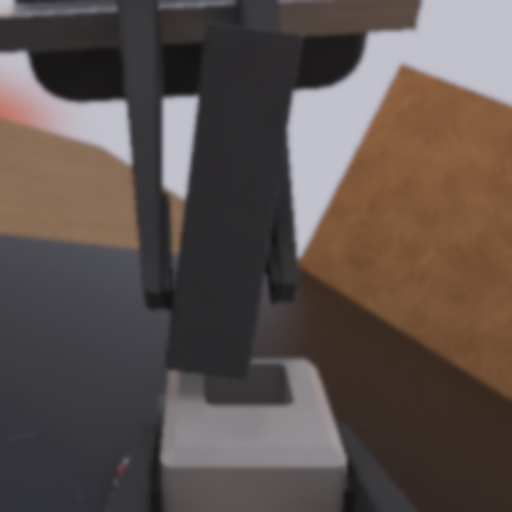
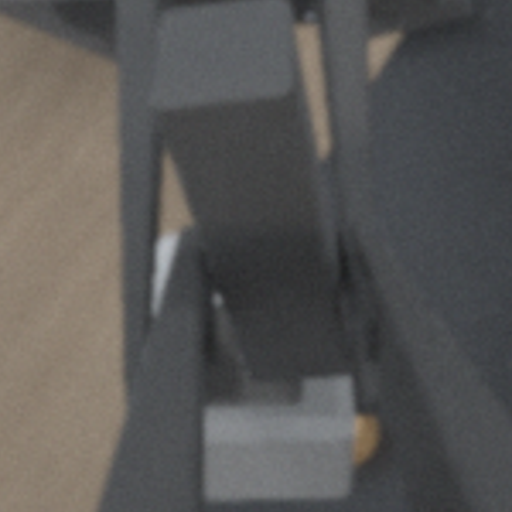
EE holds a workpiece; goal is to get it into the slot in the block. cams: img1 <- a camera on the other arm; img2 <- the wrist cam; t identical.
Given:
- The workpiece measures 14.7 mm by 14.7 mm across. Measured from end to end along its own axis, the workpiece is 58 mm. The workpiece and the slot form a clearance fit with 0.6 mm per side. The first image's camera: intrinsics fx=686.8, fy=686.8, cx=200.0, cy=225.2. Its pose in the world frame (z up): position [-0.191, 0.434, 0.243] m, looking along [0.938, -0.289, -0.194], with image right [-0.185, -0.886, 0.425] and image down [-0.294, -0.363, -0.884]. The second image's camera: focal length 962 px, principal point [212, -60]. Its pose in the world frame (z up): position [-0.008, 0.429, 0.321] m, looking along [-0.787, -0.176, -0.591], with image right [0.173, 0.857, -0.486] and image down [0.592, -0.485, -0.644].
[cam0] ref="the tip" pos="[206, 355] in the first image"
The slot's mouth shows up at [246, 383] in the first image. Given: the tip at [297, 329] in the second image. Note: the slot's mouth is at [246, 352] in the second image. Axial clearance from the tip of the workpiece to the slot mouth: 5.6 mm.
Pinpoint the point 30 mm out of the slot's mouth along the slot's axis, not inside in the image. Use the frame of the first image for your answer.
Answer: [250, 226]
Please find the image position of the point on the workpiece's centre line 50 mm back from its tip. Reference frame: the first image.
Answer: [246, 77]
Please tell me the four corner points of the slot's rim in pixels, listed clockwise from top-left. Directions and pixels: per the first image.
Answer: [203, 363], [284, 363], [295, 405], [204, 405]
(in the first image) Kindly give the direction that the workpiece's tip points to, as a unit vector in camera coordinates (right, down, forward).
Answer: [-0.13, 0.95, 0.27]
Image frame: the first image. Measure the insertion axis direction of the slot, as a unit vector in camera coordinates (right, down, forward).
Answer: [0.00, 0.96, 0.28]
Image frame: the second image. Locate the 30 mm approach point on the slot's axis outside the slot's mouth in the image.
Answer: [236, 232]
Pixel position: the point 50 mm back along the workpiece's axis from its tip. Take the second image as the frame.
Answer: [235, 96]
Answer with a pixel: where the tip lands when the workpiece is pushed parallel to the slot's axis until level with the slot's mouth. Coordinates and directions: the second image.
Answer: [298, 350]
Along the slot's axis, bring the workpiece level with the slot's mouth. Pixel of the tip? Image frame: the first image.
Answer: [206, 383]
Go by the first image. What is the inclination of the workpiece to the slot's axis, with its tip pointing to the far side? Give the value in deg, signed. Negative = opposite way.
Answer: 0
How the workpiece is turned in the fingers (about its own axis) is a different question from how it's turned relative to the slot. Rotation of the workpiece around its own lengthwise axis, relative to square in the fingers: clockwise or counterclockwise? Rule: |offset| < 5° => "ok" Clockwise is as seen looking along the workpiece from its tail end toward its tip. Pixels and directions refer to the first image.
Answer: ok
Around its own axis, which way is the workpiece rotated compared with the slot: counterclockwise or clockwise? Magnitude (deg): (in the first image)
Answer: Clockwise, 1°
